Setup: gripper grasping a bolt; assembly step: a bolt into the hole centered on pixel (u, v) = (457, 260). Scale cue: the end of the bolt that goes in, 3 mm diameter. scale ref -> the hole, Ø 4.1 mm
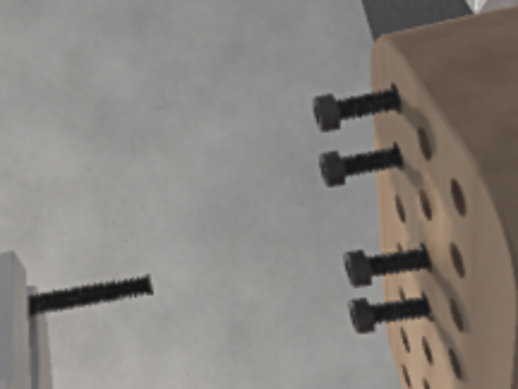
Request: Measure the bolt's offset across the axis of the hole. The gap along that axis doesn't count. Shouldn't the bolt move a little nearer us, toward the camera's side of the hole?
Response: Yes
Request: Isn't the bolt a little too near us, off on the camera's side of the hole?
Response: No
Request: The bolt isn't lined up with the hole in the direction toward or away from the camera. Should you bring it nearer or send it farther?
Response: Nearer
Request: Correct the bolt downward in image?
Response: Yes
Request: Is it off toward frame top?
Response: Yes
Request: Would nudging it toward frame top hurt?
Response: Yes
